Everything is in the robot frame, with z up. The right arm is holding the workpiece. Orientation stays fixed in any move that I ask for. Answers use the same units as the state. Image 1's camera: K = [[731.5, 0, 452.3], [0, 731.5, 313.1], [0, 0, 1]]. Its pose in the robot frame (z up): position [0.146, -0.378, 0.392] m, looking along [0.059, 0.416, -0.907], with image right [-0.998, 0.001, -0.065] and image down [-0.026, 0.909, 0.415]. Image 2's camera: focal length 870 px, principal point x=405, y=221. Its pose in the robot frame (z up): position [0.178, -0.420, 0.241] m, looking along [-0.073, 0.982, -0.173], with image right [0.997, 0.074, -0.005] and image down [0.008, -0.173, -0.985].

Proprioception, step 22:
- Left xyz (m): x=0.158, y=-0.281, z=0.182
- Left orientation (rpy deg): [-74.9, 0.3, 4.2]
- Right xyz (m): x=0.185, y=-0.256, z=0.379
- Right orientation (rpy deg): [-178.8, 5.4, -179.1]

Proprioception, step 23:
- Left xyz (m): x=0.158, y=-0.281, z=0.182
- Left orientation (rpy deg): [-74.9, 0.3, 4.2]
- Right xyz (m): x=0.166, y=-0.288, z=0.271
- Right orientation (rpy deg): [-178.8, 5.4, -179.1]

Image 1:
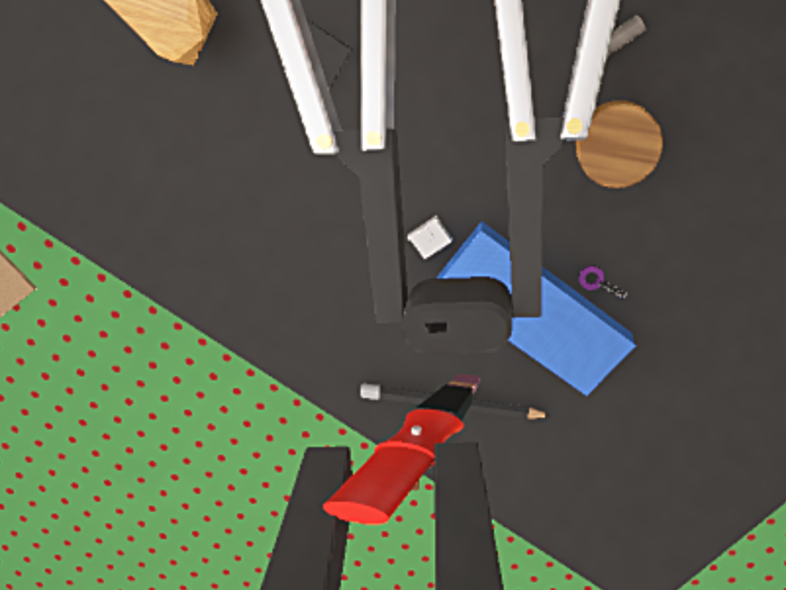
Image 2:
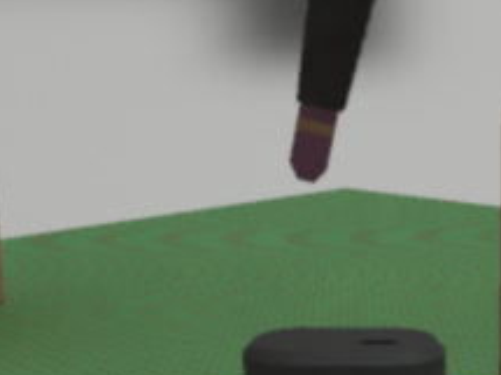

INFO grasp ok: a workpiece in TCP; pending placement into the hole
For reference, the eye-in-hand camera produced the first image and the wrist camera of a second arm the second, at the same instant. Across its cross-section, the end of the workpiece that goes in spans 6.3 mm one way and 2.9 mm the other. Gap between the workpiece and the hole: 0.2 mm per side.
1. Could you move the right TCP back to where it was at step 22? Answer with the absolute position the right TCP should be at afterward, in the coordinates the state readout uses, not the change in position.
x=0.185, y=-0.256, z=0.379
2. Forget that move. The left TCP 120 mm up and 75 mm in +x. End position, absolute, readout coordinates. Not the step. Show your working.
Now at x=0.158, y=-0.281, z=0.182
Move by x=0.075, y=0.000, z=0.120
x: 0.158 + 0.075 = 0.233
y: -0.281 + 0.000 = -0.281
z: 0.182 + 0.120 = 0.302
Final answer: x=0.233, y=-0.281, z=0.302
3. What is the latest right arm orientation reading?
[-178.8, 5.4, -179.1]
